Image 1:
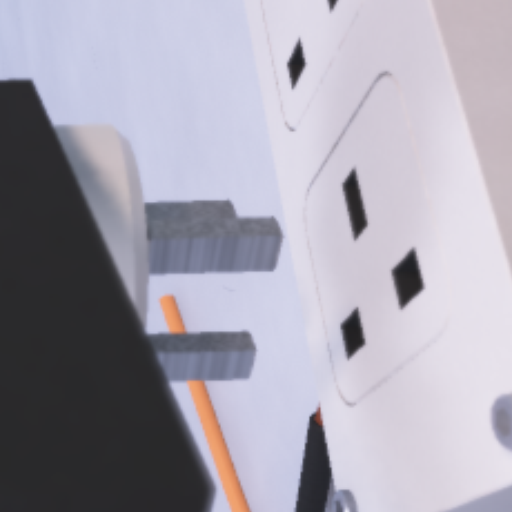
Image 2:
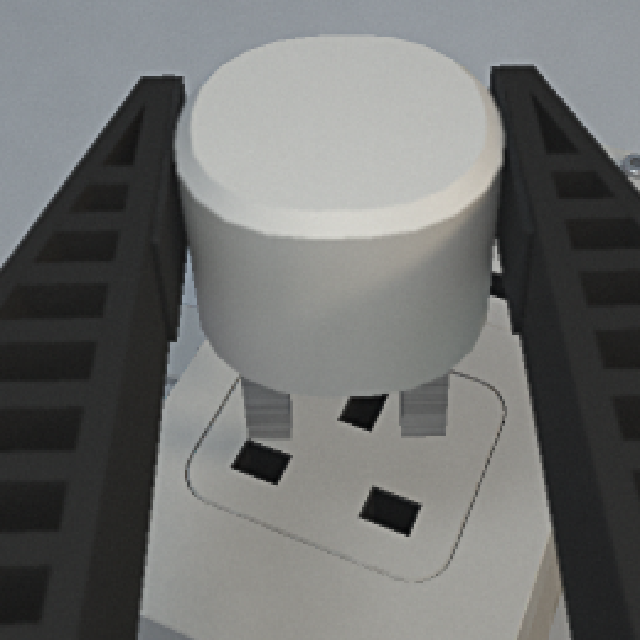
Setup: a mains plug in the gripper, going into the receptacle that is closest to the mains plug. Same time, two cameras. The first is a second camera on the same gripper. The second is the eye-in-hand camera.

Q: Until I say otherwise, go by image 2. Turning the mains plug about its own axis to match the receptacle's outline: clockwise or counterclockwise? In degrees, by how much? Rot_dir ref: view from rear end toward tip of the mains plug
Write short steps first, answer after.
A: Across its tip, its midline runs from x=251, y=377 to x=438, y=373
Matched to the receptacle, that would run from x=261, y=346 to x=433, y=405
So it's rolled about 24° counterclockwise
Answer: 24 degrees clockwise
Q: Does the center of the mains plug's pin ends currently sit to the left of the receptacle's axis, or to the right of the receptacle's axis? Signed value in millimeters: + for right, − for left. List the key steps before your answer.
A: Tip at x=344, y=375, receptacle at x=348, y=438
Gap along the axis ≈ 17.4 mm
Pushed straight in, it lands at x=346, y=443
Its miss has a component of 1.7 px left
Scale that way ≈ 6.19 px/mm
Offset = 1.7 / 6.19 = 0.3 mm
Answer: -0.3
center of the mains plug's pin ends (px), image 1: x=248, y=257
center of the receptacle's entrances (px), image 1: x=364, y=248
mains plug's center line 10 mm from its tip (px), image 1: x=180, y=259
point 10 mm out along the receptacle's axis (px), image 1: x=296, y=250
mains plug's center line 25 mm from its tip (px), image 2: x=341, y=260
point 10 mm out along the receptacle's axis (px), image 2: x=347, y=400
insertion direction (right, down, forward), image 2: [0.04, 0.77, 0.64]
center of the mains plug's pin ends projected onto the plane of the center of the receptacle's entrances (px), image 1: x=366, y=254
